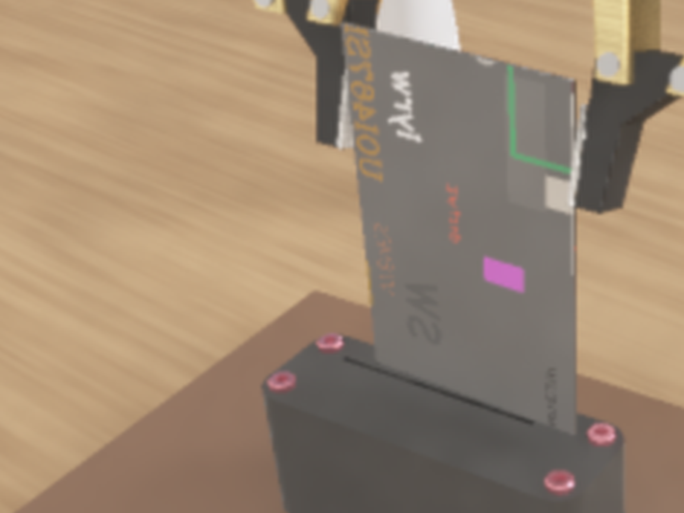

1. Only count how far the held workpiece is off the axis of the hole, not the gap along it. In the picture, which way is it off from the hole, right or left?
right
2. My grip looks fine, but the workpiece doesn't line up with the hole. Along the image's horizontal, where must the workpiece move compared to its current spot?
To the left of it.
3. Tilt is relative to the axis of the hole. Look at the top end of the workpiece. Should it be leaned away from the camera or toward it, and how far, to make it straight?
Away from the camera, 2 degrees
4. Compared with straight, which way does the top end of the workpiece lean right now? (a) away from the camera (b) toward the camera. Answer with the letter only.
b
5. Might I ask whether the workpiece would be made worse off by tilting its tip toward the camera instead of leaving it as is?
No
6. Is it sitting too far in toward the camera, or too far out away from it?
Too far in toward the camera
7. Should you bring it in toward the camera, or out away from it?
Out away from it
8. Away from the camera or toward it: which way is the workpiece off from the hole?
toward
